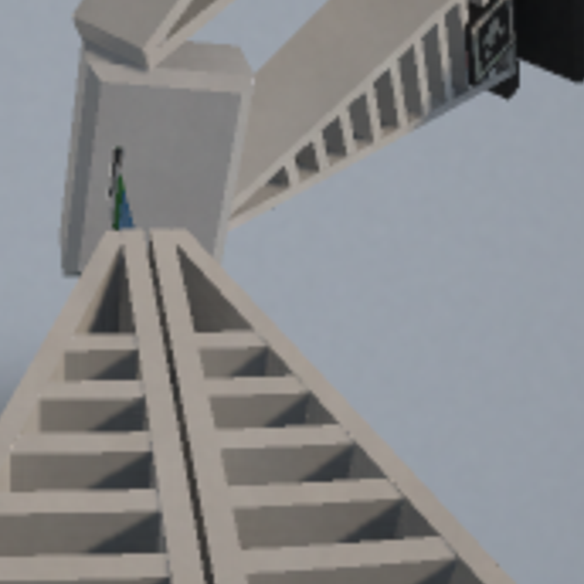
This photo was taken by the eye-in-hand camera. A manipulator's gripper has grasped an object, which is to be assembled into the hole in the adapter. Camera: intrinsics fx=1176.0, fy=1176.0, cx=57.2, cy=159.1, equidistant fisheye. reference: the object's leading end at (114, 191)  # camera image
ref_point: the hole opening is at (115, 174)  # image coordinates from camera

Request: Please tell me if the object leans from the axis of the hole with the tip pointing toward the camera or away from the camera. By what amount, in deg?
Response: away, 4 degrees
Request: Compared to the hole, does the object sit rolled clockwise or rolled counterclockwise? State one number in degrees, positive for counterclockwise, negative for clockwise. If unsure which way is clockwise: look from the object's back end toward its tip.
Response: 1
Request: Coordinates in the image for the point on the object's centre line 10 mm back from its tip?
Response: (120, 217)
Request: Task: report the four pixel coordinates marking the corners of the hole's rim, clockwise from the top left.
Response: (115, 148), (122, 148), (115, 199), (108, 199)
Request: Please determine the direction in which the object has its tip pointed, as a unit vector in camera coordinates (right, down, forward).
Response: [-0.04, -0.35, 0.94]
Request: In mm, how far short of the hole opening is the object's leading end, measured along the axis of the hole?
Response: 8.1 mm
